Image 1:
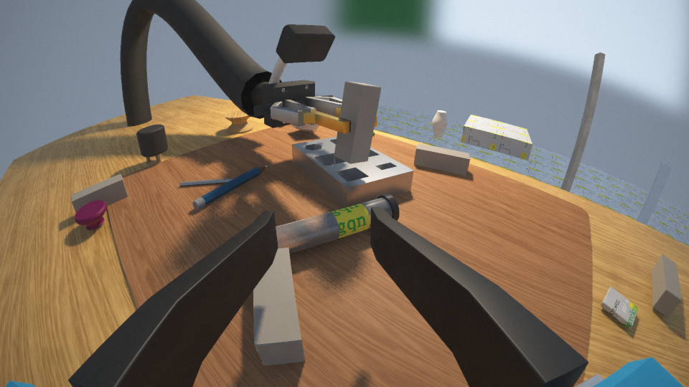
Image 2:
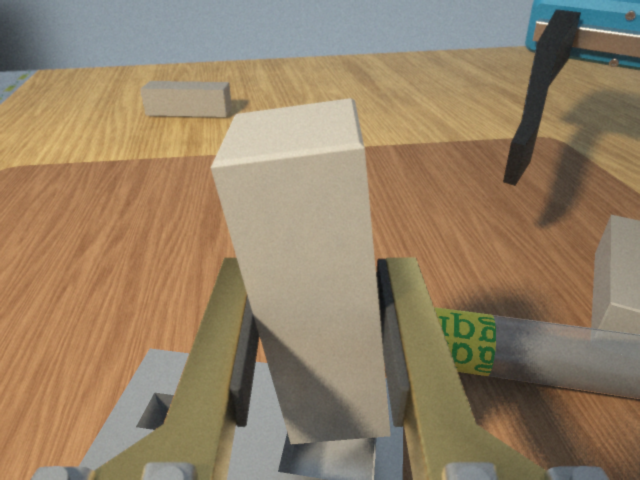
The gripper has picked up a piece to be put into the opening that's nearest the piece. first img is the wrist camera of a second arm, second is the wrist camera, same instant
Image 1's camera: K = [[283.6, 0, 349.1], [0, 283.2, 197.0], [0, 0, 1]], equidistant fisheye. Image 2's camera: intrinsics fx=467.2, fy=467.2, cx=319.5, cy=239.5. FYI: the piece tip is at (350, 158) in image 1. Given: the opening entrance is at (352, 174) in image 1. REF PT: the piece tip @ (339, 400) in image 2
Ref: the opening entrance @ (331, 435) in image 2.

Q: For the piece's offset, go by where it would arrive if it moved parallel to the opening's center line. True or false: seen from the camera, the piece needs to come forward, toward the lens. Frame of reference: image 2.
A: False

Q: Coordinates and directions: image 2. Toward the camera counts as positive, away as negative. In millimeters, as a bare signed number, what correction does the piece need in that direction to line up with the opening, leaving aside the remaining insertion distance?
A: -0.8

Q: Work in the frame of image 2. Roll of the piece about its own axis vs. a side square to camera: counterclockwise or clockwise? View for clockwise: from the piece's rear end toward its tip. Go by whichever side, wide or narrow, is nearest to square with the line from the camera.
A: Clockwise

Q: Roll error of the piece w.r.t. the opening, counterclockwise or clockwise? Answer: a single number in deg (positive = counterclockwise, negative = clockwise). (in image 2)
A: 8.9

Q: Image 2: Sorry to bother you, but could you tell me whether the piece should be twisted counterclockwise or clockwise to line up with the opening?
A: Clockwise

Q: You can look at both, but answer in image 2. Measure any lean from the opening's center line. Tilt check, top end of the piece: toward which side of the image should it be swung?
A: Right

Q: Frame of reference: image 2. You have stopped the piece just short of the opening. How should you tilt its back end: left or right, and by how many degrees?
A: Right, 7.9°

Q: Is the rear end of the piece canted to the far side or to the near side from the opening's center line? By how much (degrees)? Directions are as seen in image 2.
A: Far side, 0.5°

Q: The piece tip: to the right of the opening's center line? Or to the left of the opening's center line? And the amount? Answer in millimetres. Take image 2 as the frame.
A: Right, 1.8 mm

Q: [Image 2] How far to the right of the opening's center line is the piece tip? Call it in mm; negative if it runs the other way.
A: 1.8
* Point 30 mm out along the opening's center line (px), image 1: (353, 146)
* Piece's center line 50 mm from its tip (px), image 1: (359, 110)
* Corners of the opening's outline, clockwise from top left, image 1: (335, 171), (355, 167), (369, 176), (348, 181)
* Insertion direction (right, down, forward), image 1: [-0.04, 0.86, 0.50]
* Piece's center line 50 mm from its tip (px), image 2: (311, 245)
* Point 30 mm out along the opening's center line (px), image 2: (333, 365)
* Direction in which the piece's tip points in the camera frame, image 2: [0.14, 0.83, 0.55]
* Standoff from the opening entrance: 17.3 mm
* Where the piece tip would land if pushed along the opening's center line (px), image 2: (337, 438)
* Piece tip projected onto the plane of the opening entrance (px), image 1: (350, 174)

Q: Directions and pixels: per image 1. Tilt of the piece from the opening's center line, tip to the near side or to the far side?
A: Near side
